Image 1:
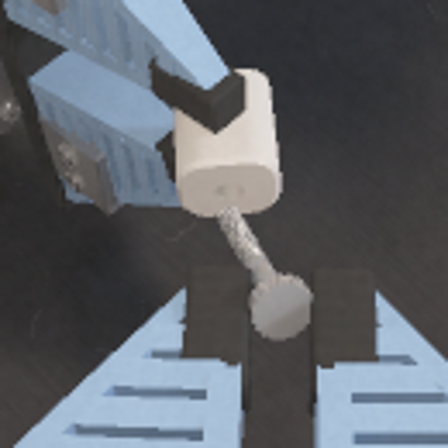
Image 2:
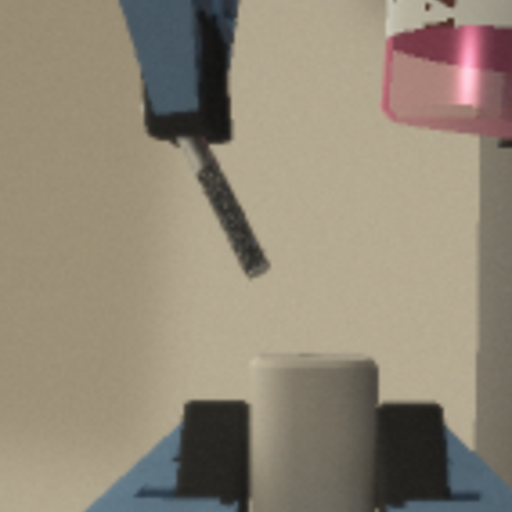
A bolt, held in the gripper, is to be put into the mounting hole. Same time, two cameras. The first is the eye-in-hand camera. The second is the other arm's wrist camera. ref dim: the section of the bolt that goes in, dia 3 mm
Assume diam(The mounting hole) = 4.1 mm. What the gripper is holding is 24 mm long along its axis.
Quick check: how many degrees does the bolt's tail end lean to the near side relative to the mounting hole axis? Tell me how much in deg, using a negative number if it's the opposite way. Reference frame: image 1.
28
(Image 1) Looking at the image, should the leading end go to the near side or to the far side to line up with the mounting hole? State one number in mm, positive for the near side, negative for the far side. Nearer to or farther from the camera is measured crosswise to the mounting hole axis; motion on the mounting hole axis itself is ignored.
-6
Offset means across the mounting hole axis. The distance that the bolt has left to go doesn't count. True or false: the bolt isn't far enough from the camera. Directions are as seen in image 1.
True
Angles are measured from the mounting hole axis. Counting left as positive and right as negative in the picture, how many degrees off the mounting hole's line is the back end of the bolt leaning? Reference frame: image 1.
-12°
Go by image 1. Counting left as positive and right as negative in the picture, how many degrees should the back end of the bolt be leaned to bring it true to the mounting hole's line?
12°
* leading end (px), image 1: (229, 217)
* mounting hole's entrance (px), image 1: (229, 192)
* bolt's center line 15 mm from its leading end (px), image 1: (260, 271)
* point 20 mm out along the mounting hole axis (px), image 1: (239, 314)
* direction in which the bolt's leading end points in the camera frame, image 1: [-0.32, -0.48, 0.82]
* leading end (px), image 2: (259, 272)
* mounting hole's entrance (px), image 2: (316, 356)
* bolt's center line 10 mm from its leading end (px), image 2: (219, 194)
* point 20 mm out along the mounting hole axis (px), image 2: (319, 170)
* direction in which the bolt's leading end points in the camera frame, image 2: [0.45, 0.88, -0.11]
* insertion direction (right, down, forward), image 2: [-0.01, 0.99, 0.11]
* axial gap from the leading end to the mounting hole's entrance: 9 mm
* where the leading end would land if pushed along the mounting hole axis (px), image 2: (258, 355)
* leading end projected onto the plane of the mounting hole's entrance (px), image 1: (225, 165)
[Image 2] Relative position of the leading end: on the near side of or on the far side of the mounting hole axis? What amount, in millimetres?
0 mm
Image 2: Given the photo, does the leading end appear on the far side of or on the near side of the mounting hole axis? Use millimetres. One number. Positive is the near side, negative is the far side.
0
